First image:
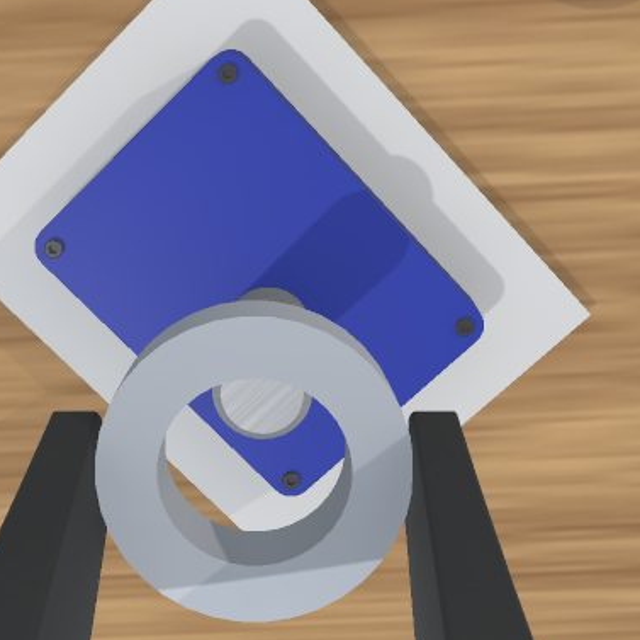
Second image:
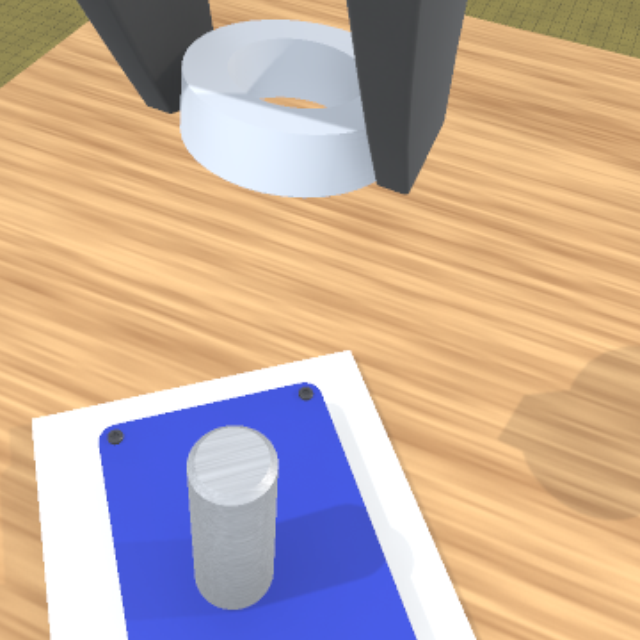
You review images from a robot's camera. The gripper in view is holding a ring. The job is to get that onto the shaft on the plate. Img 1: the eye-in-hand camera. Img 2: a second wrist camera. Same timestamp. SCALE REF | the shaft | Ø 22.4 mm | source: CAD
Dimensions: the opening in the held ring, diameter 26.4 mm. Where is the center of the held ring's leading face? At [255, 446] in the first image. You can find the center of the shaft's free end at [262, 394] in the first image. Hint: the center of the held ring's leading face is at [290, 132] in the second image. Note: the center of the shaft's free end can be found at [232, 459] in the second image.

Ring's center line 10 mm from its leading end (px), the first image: [254, 466]
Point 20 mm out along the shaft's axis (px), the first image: [259, 425]
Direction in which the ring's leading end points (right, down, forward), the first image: [-0.02, -0.23, 0.97]
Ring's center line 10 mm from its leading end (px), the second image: [295, 87]
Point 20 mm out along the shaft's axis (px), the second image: [231, 410]
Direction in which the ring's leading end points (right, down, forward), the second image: [-0.12, 0.79, 0.60]
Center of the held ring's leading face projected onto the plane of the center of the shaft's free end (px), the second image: [279, 399]
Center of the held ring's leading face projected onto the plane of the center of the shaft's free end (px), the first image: [269, 302]
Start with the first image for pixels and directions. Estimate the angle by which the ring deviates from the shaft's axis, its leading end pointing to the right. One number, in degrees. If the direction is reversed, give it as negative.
-1
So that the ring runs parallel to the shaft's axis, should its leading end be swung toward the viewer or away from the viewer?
Toward
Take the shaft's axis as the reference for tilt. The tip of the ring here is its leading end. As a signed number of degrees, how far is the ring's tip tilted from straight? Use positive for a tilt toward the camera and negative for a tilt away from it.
-5°
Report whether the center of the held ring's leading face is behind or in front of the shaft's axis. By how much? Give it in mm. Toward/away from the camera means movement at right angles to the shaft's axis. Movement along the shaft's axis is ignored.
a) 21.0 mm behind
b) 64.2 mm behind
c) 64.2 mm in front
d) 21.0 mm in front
d
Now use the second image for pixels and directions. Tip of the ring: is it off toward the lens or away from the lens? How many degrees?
Toward the lens, 3°
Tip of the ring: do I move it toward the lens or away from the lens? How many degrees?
Away from the lens, 3°
